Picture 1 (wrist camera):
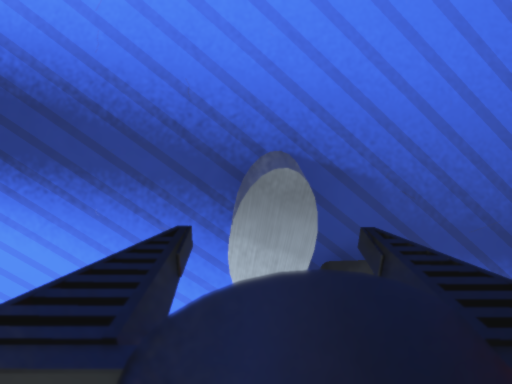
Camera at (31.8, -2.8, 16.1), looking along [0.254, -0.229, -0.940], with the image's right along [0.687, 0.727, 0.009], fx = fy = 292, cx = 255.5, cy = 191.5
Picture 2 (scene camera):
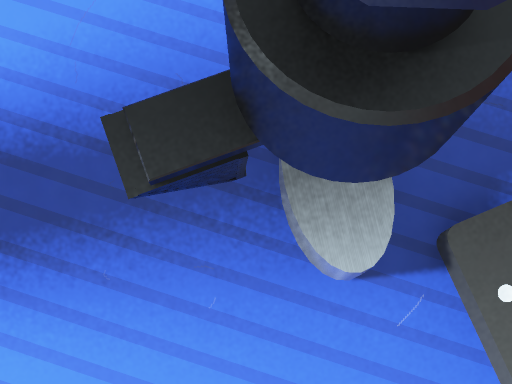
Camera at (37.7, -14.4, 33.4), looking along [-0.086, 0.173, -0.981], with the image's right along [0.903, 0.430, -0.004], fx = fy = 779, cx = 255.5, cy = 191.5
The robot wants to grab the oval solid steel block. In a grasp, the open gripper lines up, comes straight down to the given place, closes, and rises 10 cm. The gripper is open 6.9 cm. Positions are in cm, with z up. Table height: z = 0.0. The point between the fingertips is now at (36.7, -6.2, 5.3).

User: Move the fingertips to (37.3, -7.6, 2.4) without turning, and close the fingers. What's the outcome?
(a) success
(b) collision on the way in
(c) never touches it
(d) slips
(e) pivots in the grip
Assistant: a
